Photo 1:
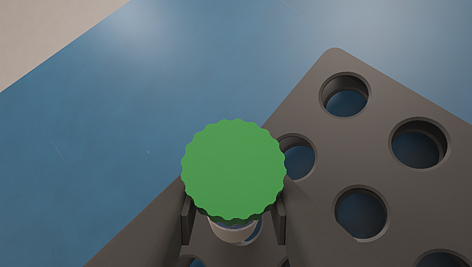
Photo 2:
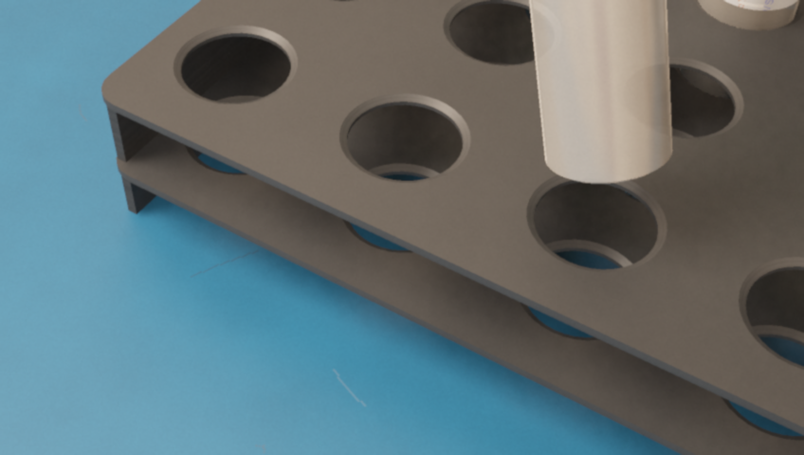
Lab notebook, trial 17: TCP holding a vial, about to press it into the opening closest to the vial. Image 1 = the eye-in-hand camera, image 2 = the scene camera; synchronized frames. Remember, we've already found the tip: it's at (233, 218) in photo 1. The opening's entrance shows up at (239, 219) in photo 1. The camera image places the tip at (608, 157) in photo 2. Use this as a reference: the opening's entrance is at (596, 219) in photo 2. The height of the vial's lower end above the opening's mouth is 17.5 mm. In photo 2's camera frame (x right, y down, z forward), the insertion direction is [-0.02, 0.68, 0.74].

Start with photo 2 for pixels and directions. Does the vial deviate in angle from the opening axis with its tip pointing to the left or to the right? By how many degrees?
15° right
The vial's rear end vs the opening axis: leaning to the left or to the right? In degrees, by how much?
15° left
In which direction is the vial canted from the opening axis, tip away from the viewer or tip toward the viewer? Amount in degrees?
15° toward
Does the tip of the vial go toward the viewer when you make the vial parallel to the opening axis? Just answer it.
No
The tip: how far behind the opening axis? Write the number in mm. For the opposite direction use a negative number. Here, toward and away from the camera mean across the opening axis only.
2
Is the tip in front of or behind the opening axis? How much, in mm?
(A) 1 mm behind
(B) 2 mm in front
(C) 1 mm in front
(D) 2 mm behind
D
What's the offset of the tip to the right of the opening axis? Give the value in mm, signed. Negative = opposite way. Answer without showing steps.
0
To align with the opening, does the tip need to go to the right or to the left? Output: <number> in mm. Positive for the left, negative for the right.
0
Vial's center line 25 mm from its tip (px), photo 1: (233, 210)
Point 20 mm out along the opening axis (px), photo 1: (228, 217)
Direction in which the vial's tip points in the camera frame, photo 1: [0.00, 0.39, 0.92]
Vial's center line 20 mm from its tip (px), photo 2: (602, 73)
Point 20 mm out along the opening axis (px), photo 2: (610, 156)
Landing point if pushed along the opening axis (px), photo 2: (596, 211)
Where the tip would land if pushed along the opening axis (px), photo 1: (242, 220)
